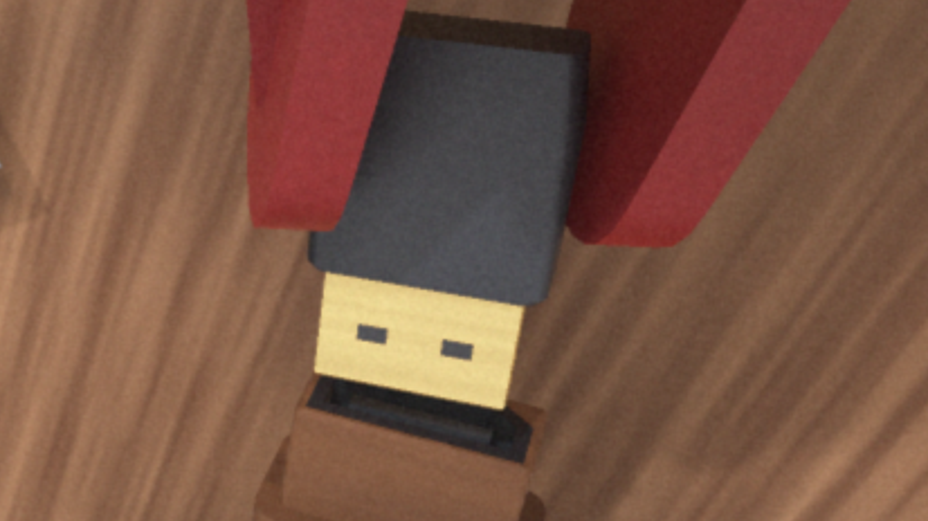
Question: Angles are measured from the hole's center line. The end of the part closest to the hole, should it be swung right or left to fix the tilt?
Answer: It should be swung left.
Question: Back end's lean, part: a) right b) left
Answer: b
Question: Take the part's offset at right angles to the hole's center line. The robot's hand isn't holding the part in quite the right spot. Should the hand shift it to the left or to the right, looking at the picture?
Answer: It should shift it to the right.
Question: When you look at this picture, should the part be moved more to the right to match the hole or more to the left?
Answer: right
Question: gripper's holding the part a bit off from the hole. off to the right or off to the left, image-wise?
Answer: to the left
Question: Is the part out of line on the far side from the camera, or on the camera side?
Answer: On the camera side, 3.2 mm.
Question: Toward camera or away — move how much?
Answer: 3.2 mm away from the camera.
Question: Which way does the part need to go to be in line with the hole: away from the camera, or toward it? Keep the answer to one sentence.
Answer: It needs to go away from the camera.
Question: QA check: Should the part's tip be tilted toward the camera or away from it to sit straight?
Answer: The tip should be tilted 7° away from the camera.
